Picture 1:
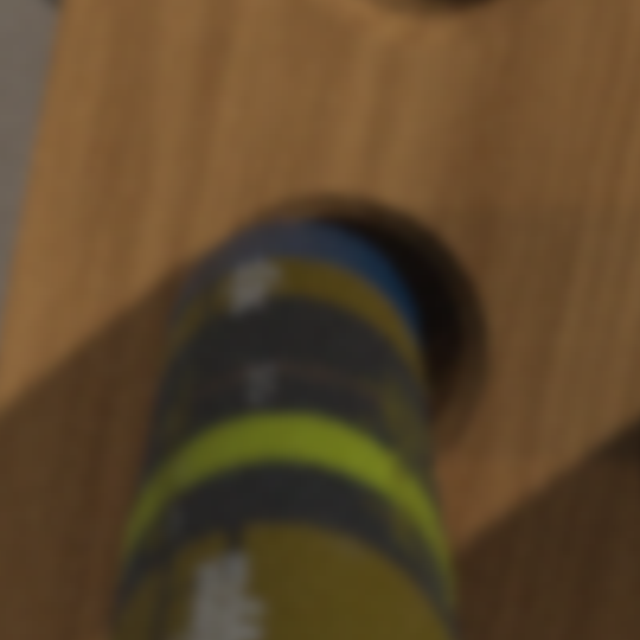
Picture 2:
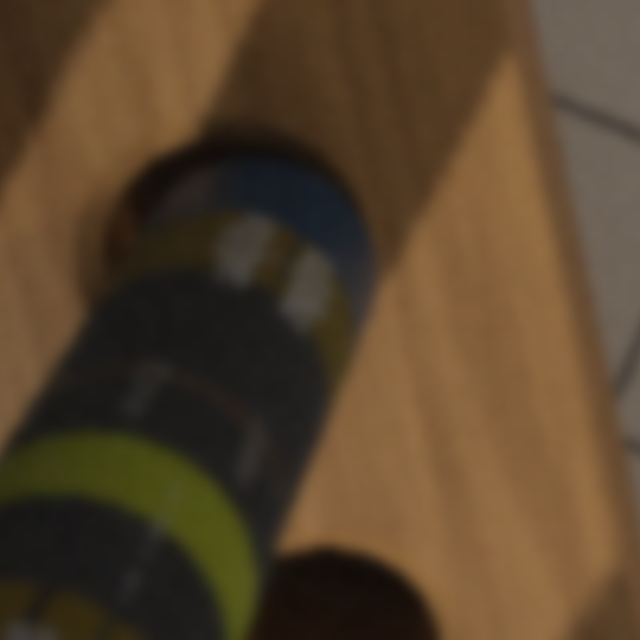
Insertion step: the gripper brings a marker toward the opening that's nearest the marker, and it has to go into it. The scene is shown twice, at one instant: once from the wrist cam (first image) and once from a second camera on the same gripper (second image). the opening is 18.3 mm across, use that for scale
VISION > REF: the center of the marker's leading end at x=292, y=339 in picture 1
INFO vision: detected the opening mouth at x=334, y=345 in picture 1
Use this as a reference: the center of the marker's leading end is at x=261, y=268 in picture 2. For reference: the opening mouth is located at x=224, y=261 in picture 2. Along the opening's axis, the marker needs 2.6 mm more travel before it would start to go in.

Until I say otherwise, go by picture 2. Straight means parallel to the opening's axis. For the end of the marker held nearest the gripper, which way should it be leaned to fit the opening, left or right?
right
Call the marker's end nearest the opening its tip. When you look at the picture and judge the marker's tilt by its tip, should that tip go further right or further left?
The tip should go further left.
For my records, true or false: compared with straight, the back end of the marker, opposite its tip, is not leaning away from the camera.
False
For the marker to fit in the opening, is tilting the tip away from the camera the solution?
Yes
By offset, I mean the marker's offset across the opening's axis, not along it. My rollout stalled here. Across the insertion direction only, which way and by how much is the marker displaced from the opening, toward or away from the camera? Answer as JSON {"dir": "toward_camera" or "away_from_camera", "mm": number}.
{"dir": "toward_camera", "mm": 1.0}
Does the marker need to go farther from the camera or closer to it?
Farther from the camera, by 1.0 mm.
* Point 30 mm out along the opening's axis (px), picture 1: x=290, y=458
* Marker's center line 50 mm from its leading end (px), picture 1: x=286, y=551
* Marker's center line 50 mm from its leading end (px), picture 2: x=117, y=545
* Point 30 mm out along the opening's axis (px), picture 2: x=183, y=392
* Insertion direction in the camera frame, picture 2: [-0.10, -0.27, 0.96]
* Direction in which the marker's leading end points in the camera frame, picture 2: [-0.01, -0.31, 0.95]
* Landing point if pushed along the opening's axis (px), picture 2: x=263, y=258
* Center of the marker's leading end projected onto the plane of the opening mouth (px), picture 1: x=296, y=331
